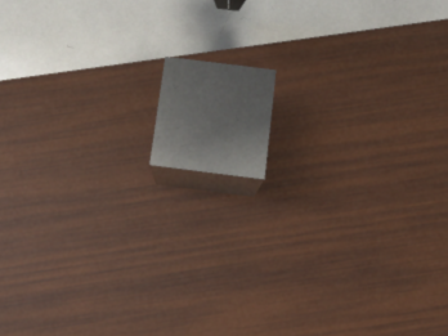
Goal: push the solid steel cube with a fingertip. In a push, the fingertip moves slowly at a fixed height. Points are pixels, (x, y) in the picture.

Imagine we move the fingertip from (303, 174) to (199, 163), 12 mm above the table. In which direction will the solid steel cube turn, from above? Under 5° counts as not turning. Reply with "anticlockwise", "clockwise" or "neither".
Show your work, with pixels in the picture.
In the picture, it goes mostly left.
The center of mass is at (212, 130). Projected to the push's height, it's at (211, 135).
The push's line passes below the center of mass.
Pushing left, below the center of mass, turns it clockwise.
Answer: clockwise
